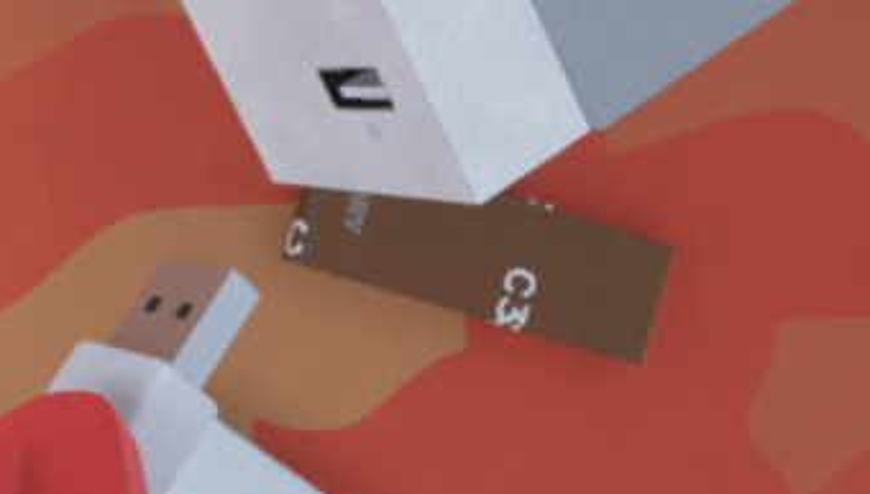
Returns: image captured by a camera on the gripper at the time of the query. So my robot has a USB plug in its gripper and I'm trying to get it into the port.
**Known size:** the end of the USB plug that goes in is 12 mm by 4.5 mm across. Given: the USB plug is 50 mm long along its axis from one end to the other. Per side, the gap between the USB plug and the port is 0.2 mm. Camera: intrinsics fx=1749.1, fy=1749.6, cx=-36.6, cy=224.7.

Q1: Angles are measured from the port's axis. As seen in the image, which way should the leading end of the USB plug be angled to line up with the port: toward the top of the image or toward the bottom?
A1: bottom

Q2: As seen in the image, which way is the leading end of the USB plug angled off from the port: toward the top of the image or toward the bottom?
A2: top

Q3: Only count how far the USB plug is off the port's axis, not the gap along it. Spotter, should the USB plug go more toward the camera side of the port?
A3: No

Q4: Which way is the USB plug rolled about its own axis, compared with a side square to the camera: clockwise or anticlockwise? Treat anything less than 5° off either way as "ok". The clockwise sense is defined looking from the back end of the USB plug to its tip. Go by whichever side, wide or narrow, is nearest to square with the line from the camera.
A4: clockwise

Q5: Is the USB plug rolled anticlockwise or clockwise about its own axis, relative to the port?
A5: clockwise

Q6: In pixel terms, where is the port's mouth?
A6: (355, 88)

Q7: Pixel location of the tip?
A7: (212, 274)

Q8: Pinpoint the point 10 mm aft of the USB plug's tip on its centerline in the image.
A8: (159, 355)

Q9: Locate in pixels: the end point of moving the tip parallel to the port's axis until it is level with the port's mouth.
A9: (419, 139)

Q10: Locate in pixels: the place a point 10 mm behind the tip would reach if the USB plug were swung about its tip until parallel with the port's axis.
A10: (132, 327)
